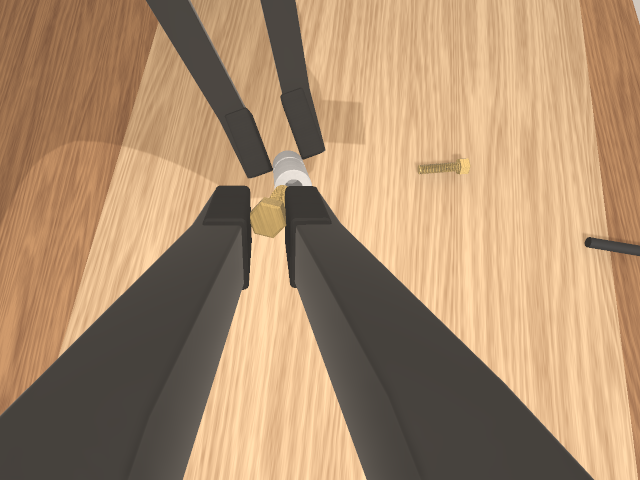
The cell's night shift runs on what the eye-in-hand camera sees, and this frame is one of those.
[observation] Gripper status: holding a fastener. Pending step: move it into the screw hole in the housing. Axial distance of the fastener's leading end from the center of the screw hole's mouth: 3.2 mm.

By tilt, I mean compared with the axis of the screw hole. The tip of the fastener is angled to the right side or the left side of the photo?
It is angled to the right side.

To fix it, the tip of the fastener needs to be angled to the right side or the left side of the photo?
It needs to be angled to the left side.

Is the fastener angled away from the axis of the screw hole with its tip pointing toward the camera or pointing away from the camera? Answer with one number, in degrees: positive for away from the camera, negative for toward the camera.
+5
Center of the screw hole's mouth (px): (293, 188)
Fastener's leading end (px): (282, 192)
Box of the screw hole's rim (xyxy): [284, 179, 303, 197]
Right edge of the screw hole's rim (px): (302, 186)
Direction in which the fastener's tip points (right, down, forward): [0.03, -0.36, 0.93]
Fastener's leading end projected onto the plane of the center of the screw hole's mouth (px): (282, 190)
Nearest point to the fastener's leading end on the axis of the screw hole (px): (294, 191)
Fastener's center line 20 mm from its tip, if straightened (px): (285, 213)
